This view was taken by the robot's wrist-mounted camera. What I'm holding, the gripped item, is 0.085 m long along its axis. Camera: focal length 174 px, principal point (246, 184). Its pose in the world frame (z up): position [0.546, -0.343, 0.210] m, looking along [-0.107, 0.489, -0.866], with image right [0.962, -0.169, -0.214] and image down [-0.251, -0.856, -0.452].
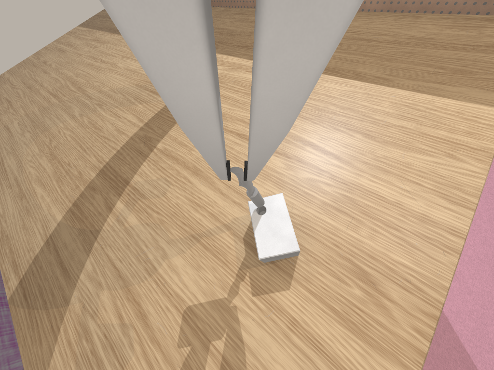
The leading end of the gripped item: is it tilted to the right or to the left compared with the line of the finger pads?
Right
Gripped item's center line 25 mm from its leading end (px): (254, 195)
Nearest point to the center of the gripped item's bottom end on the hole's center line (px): (260, 207)
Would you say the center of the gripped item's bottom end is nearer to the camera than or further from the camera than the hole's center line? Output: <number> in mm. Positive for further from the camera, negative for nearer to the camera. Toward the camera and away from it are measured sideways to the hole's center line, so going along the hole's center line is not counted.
6
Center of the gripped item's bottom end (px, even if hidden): (259, 202)
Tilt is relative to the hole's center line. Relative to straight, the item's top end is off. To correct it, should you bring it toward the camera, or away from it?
away
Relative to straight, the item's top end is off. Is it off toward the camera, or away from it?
toward
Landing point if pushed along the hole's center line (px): (261, 205)
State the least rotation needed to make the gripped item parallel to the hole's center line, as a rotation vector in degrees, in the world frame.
[-3, 4, 0]
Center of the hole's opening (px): (261, 210)
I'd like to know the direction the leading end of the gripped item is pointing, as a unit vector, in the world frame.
[0.08, 0.06, -1.00]
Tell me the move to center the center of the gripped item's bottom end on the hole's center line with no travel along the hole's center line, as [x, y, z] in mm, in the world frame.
[-1.0, -5.8, 0.0]
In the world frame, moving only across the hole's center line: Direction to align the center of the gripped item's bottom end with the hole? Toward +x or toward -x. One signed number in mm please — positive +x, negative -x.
-1
